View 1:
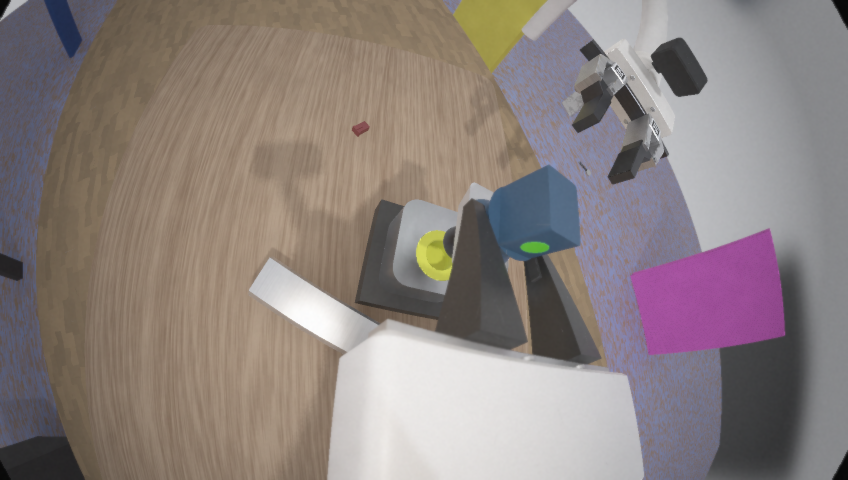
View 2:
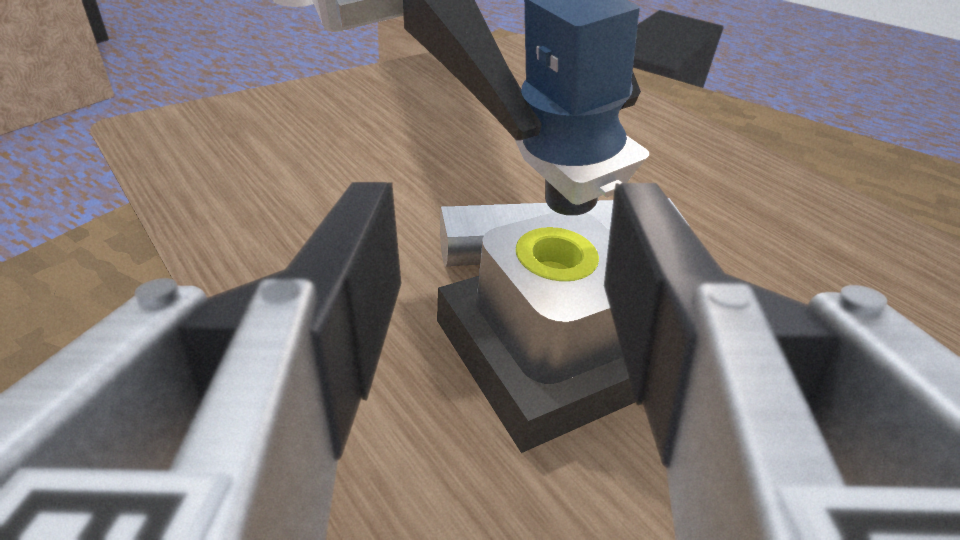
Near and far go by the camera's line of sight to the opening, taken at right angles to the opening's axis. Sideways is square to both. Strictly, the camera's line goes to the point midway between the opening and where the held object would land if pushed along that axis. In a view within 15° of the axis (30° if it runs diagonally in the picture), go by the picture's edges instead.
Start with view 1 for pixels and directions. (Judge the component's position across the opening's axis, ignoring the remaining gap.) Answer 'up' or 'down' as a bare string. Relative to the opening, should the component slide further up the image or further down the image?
down
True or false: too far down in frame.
False
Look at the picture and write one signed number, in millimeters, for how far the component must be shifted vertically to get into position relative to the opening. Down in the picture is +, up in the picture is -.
+1.0 mm
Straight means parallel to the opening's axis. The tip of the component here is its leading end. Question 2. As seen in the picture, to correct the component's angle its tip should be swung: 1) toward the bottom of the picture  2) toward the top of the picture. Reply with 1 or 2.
1
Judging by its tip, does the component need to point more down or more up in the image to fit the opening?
down
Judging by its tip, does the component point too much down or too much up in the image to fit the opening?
up
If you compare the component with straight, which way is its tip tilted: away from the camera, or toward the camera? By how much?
Toward the camera, 7 degrees
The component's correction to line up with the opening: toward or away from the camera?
Away
